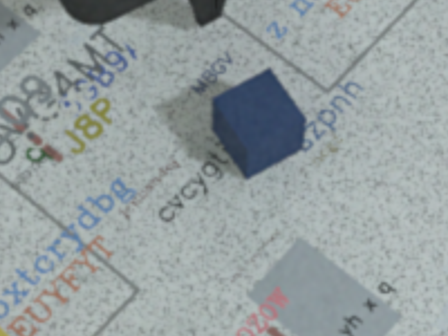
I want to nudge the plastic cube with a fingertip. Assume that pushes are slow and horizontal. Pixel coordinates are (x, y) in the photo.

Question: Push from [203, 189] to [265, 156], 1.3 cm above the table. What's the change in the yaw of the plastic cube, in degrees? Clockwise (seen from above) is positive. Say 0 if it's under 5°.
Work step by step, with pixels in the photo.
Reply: In the photo, it goes mostly right.
The center of mass is at [258, 124].
The push's line passes below the center of mass.
Pushing right, below the center of mass, turns it counterclockwise.
Answer: -34
